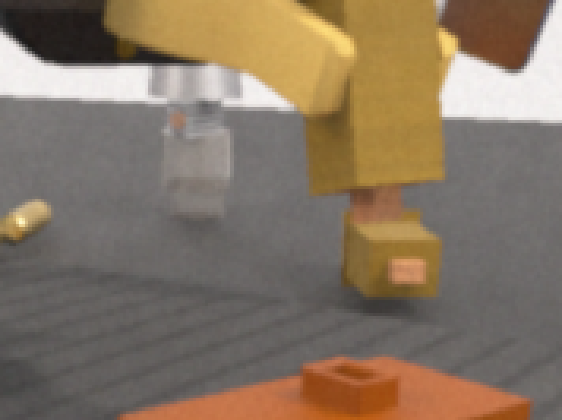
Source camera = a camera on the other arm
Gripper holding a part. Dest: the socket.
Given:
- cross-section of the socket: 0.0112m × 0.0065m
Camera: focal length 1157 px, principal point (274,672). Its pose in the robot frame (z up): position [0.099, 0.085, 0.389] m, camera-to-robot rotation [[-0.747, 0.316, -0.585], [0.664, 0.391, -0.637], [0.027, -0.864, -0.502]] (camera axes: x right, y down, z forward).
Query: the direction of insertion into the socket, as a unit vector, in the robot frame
[0.00, 0.00, -1.00]
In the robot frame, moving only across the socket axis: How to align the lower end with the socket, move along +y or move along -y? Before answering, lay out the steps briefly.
Move right ≈ -3.3 mm, along [-0.69, 0.72, 0.00]
Move to the far side ≈ -10.2 mm, along [-0.72, -0.69, 0.00]
y: -3.3 × 0.72 + -10.2 × -0.69 = 4.7 mm
So: +y
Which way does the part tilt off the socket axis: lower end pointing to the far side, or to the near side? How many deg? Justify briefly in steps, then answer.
If it were straight, the part would be seen about 81° from end-on
It's seen about 91° from end-on
Its top leans 91 - 81 = 10° to the far side, so its lower end points to the near side
So: Near side, 10°
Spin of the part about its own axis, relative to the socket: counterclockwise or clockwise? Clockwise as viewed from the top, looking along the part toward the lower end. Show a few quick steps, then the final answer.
Across its lower end, its midline runs from (364,223) to (390,220)
Matched to the socket, that would run from (367,223) to (387,221)
So it's rolled about 22° clockwise
So: Clockwise
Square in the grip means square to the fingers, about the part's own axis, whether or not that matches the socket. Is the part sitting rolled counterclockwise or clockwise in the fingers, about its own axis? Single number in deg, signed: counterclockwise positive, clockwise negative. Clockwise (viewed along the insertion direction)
-25
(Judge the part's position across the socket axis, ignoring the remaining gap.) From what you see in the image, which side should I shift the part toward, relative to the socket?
The left
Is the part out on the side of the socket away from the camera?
Yes
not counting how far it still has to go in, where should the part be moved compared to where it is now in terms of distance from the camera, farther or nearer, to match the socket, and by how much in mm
nearer, 10.2 mm
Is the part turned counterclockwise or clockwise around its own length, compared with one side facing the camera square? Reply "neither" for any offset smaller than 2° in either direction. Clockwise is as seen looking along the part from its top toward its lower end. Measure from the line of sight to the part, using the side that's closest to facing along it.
Counterclockwise
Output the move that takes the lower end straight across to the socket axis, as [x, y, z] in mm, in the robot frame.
[9.6, 4.7, 0.0]
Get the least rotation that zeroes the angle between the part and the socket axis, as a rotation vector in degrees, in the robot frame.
[-12, 1, 0]
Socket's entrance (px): (350,370)
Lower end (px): (377,222)
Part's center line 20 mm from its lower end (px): (369,105)
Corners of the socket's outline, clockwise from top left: (318,367), (342,361), (383,374), (359,380)
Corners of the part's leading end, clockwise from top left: (353,224), (374,222), (401,219), (379,222)
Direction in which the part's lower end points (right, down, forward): [0.10, 0.93, 0.34]
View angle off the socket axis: 75°
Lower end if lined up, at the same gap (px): (359,230)
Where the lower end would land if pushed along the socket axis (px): (368,357)
